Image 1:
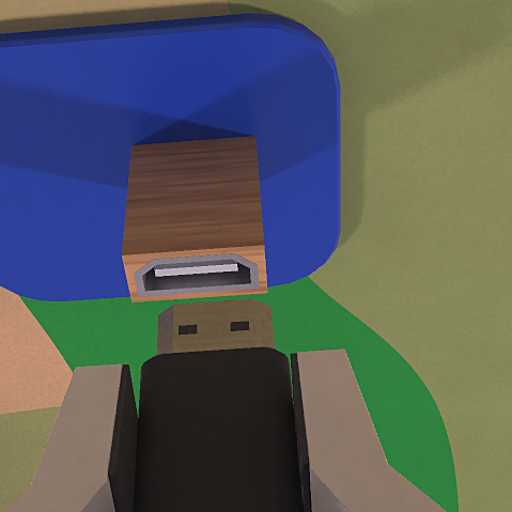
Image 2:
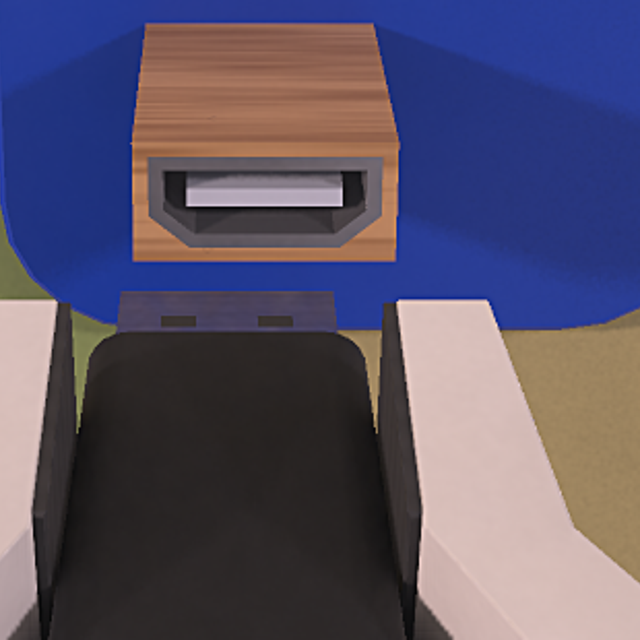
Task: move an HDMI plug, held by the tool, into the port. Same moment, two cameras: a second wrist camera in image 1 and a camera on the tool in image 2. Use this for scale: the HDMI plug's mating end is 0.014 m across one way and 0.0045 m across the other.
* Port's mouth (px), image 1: (196, 274)
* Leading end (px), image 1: (214, 311)
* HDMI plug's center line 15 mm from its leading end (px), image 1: (217, 417)
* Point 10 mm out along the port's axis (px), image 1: (196, 333)
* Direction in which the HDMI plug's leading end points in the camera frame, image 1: [-0.02, -0.65, 0.76]
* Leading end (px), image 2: (226, 319)
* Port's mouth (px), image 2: (264, 202)
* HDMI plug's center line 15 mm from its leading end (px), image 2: (227, 448)
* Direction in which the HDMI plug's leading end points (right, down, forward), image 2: [0.00, -0.27, 0.96]
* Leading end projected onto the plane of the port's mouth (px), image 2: (226, 247)
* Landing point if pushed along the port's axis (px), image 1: (213, 254)
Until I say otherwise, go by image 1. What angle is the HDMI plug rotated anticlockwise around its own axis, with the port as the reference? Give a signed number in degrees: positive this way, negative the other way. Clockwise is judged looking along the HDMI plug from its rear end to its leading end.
0
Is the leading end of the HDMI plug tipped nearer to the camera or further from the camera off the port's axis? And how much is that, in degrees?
Nearer, 1°
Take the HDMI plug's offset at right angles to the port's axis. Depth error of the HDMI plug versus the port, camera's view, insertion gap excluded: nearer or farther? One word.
nearer
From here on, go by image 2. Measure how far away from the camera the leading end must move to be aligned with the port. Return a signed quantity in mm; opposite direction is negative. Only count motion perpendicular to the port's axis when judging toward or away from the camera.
-3.5
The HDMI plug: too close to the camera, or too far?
Too far
